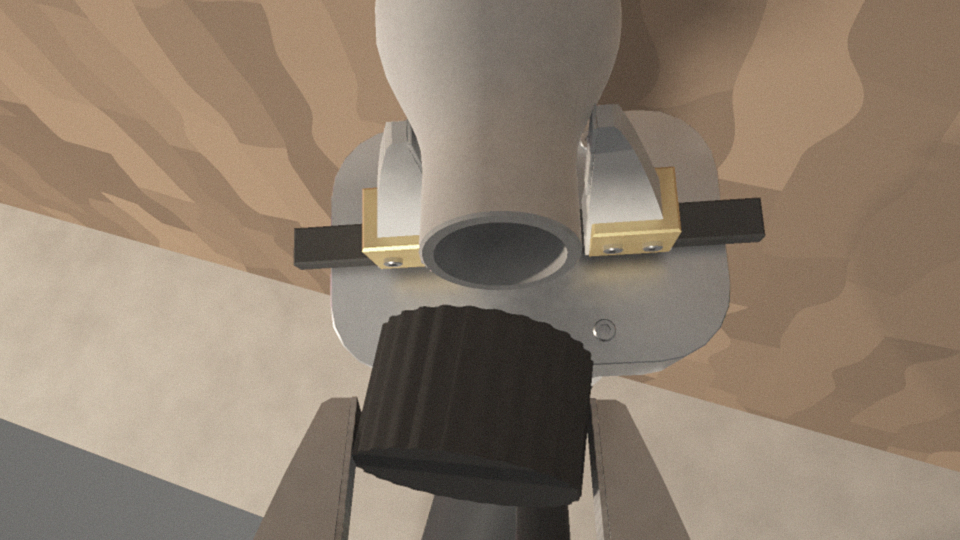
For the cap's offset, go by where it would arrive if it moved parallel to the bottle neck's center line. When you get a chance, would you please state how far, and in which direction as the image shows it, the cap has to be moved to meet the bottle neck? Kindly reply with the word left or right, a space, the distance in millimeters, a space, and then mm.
right 2 mm
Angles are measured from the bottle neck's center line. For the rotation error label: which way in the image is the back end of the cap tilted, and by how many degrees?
Left, 9°
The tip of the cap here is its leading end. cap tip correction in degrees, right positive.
-9
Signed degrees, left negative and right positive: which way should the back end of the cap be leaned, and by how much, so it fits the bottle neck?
+9°
